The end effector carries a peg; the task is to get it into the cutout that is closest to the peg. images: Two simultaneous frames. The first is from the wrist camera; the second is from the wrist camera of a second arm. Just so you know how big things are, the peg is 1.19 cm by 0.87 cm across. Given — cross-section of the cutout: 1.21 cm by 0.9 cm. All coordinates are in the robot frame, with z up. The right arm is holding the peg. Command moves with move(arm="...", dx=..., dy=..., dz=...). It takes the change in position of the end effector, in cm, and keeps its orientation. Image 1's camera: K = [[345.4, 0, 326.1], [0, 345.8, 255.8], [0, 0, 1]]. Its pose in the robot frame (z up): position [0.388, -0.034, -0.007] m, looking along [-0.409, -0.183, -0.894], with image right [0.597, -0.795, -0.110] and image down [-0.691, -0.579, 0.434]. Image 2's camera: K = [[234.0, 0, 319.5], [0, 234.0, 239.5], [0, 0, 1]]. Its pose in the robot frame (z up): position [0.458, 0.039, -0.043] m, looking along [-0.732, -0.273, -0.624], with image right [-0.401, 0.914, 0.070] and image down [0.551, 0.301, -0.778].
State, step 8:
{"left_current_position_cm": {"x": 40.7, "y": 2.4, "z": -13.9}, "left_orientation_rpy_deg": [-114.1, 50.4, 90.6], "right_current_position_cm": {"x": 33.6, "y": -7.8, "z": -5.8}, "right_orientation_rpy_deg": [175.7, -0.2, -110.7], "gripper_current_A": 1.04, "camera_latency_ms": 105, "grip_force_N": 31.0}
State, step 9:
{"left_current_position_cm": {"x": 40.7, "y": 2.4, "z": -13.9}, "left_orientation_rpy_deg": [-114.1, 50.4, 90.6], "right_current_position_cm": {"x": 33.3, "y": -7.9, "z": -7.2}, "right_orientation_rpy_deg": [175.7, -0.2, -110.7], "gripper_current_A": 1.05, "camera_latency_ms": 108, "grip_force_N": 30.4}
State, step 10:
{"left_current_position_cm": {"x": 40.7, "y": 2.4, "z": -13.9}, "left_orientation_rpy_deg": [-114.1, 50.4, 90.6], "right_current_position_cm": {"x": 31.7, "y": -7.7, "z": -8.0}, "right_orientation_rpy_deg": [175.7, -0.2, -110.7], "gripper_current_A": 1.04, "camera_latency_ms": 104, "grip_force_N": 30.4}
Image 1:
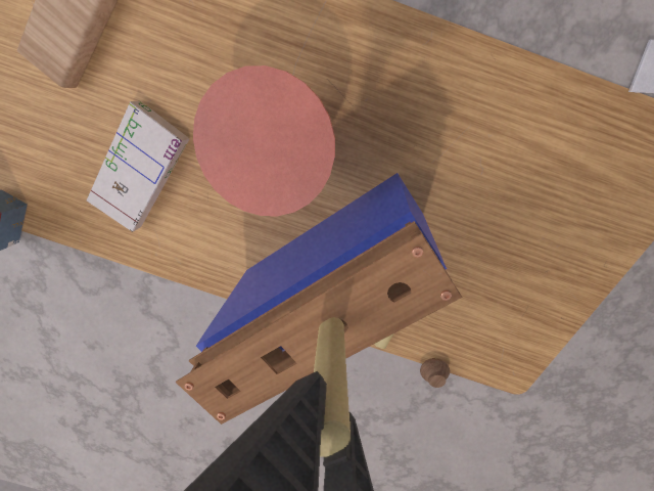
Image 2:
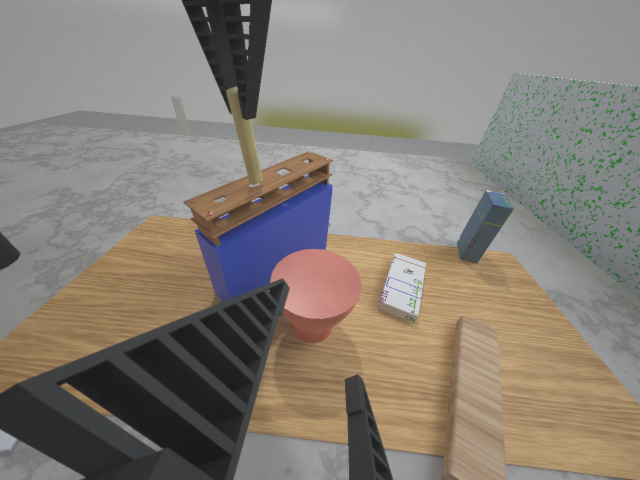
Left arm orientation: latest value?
[-114.1, 50.4, 90.6]
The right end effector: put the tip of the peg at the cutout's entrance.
move(arm="right", dx=-0.2, dy=-0.4, dz=-0.4)
